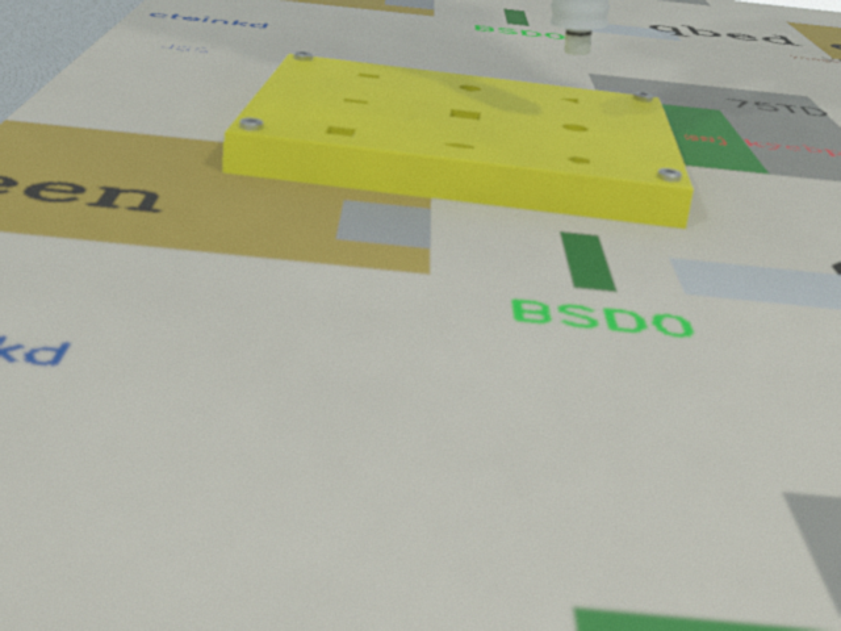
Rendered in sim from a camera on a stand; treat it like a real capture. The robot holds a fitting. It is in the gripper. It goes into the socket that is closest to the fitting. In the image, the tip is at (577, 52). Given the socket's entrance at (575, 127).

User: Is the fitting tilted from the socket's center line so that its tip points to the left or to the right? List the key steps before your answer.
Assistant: Tip at (577, 52)
10 mm back along its center line: (579, 13)
If it were straight, that would be at (583, 13)
The difference has a component of 3.5 px to the left
At about 3.92 px/mm, that's 3.5 / 3.92 = 0.9 mm
Its top leans asin(0.9 / 10) = 5° that way, so its tip points to the right
=> Right
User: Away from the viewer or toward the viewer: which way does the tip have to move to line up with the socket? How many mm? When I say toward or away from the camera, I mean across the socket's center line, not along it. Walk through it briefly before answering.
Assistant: Tip at (577, 52), socket at (575, 127)
Gap along the axis ≈ 20.6 mm
Pushed straight in, it lands at (565, 129)
Its miss has a component of 2.6 px toward the viewer
Scale that way ≈ 0.97 px/mm
Offset = 2.6 / 0.97 = 2.7 mm
=> 2.7 mm away
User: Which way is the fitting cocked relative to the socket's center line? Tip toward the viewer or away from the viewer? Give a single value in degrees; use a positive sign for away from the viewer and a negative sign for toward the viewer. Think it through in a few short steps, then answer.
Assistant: If it were straight, the fitting would be seen about 79° from end-on
It's seen about 77° from end-on
Its top leans 79 - 77 = 2° toward the viewer, so its tip points away from the viewer
=> 2
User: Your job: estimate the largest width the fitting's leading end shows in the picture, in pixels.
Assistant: 26
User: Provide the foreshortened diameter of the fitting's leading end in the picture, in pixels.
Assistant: 6
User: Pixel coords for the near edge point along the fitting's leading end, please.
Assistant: (576, 55)
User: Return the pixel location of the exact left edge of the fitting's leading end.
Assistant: (564, 51)
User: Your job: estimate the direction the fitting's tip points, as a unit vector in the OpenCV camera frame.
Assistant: [-0.01, 0.91, 0.42]
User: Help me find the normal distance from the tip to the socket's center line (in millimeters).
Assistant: 3.6
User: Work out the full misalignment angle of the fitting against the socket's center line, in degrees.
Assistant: 5
